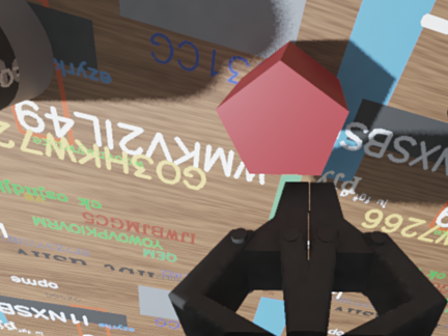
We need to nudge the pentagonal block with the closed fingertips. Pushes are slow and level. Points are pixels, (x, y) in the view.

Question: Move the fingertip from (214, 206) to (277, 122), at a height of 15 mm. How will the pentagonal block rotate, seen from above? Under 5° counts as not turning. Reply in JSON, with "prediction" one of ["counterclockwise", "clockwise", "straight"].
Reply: {"prediction": "straight"}

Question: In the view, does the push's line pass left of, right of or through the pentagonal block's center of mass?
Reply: Through it

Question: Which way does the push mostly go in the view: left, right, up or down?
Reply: up
